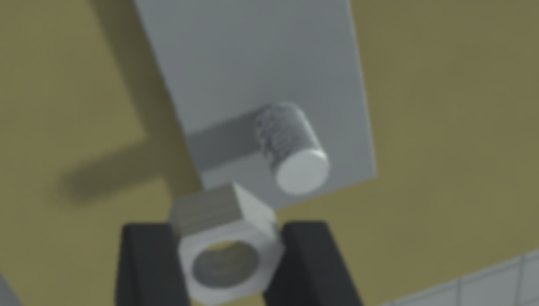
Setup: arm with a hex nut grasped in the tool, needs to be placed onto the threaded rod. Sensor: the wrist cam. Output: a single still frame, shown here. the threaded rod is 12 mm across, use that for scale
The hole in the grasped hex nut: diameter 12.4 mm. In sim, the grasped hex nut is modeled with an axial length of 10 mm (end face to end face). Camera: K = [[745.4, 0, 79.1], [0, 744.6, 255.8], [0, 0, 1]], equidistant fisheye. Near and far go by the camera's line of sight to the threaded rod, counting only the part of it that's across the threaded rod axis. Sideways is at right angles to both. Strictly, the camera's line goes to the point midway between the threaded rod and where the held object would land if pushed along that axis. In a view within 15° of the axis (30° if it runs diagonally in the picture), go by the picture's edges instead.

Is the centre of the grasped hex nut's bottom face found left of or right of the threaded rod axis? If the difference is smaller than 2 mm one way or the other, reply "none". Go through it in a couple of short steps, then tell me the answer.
Leading end at (215, 226), threaded rod at (302, 173)
Gap along the axis ≈ 12.6 mm
Pushed straight on, it lands at (202, 184)
Its miss has a component of 97.6 px left
Scale that way ≈ 4.95 px/mm
Offset = 97.6 / 4.95 = 19.7 mm
Final answer: left

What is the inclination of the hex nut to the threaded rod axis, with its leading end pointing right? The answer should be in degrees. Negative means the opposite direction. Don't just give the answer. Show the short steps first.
Leading end at (215, 226)
10 mm back along its center line: (225, 264)
If it were straight, that would be at (226, 264)
The difference has a component of 1.2 px left
At about 5.62 px/mm, that's 1.2 / 5.62 = 0.2 mm
Its tail end leans asin(0.2 / 10) = 1° that way, so its leading end points right
Final answer: 1
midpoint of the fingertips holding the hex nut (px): (219, 261)
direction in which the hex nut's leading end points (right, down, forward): [-0.06, -0.70, 0.71]
